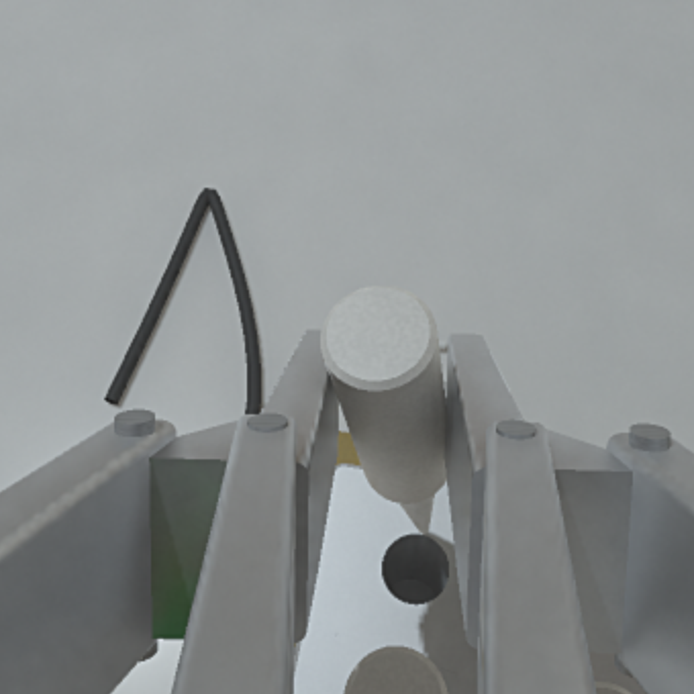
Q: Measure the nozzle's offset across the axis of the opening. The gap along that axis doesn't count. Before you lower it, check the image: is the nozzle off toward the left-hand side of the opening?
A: No

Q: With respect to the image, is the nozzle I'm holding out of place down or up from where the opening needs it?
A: up

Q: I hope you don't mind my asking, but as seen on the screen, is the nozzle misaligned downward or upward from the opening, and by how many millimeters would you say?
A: Upward, 8 mm

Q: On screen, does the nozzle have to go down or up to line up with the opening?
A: Down

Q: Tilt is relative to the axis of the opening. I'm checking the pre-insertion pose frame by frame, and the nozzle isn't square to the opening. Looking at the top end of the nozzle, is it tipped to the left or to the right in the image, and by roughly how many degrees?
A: To the left, about 6°

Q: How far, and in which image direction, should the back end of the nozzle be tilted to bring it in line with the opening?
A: 6° to the right

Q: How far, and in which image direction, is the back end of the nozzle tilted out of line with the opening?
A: 6° to the left
